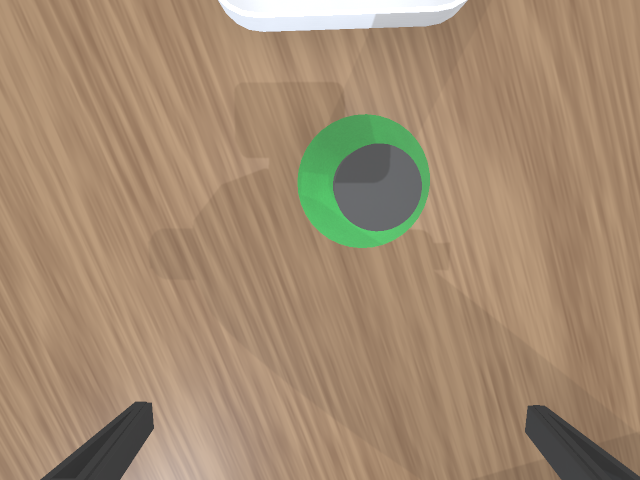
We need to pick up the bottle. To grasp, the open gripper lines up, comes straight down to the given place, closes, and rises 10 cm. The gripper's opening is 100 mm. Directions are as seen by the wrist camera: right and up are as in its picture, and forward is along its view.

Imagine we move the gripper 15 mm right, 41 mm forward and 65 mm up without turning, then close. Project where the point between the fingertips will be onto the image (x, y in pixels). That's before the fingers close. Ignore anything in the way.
(372, 192)

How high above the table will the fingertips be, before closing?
133 mm

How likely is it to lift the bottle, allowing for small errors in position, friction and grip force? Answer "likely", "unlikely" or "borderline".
likely

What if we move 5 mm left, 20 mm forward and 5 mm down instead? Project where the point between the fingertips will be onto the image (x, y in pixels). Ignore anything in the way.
(319, 405)

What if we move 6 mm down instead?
(338, 438)

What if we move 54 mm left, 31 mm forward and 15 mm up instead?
(180, 334)

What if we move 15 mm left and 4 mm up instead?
(283, 400)

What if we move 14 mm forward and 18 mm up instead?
(336, 335)

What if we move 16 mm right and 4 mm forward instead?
(395, 410)
